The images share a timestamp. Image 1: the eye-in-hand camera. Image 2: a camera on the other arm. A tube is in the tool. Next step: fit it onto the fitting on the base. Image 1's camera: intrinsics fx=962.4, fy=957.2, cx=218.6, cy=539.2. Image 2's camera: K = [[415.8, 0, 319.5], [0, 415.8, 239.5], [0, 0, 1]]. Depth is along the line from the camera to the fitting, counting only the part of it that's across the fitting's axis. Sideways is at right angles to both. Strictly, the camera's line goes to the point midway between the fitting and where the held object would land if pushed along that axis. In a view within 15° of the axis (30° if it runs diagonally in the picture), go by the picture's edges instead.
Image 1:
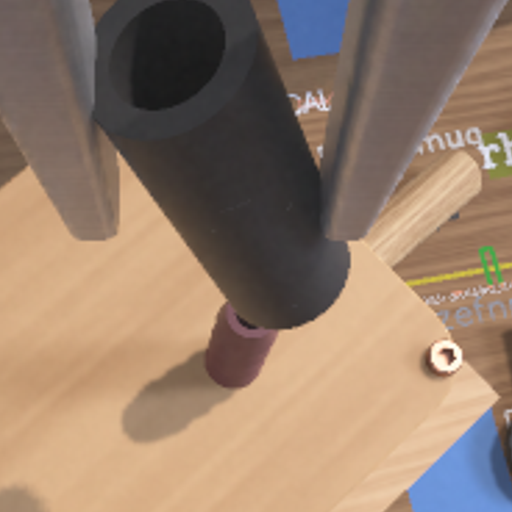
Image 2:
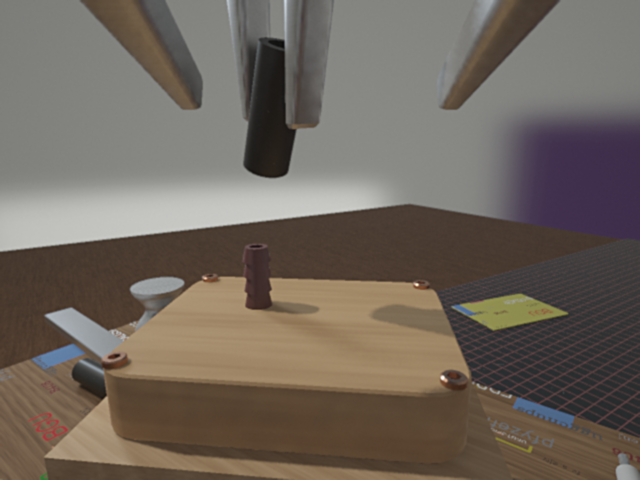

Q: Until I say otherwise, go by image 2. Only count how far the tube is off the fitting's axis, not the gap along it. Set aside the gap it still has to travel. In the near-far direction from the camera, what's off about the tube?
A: It's too far from the camera.
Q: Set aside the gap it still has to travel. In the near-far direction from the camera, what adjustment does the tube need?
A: Move it nearer the camera.
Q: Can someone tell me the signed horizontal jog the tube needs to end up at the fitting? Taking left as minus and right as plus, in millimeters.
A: -4 mm
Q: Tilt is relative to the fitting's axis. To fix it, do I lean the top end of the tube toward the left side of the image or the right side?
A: Left side
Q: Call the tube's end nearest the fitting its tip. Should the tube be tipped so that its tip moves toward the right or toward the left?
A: Its tip should move toward the right.
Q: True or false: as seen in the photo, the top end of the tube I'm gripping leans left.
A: False
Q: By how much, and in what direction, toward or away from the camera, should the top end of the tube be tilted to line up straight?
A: 23° away from the camera
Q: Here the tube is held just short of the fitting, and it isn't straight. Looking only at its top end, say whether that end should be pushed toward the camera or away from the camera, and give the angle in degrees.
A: Away from the camera, 23°
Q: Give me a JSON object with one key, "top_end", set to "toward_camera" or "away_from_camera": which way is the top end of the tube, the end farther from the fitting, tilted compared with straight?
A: {"top_end": "toward_camera"}
